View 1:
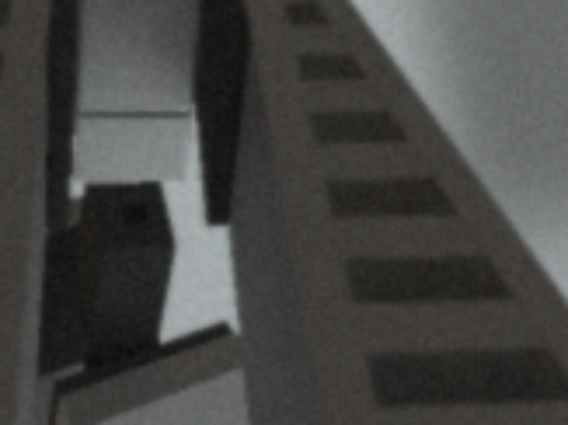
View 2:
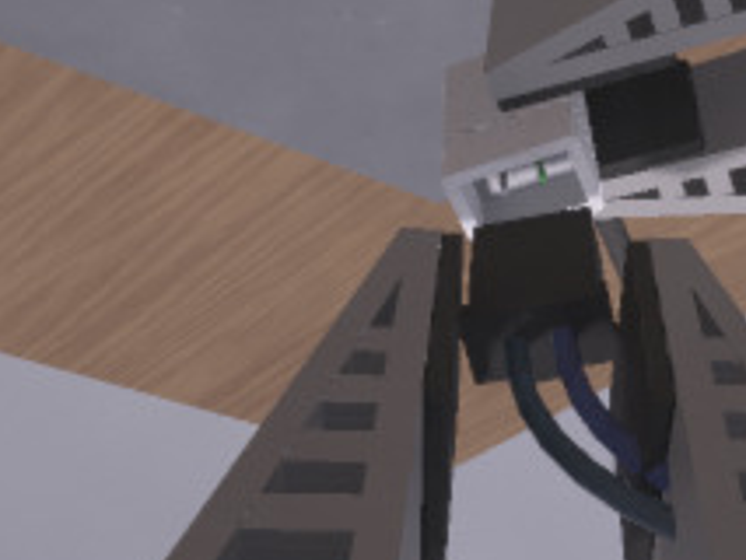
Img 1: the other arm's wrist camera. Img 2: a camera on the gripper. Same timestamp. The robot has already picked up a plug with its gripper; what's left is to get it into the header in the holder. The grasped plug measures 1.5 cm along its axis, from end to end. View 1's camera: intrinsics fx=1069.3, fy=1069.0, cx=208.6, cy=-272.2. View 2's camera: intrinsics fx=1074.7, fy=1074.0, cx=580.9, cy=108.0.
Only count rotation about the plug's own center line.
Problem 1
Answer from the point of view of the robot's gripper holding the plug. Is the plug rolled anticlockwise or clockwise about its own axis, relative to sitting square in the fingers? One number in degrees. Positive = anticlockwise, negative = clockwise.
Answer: +15
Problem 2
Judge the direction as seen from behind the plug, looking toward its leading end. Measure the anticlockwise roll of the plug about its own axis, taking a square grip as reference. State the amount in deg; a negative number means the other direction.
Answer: +15
